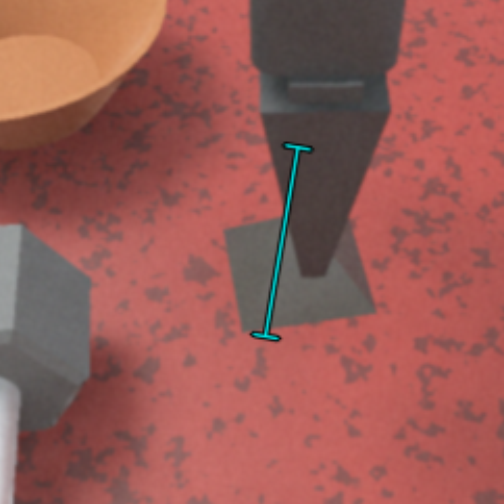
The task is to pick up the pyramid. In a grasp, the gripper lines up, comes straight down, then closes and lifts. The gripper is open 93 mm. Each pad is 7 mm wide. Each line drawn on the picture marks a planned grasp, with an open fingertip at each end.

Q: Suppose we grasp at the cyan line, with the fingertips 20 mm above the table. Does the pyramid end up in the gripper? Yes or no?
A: No
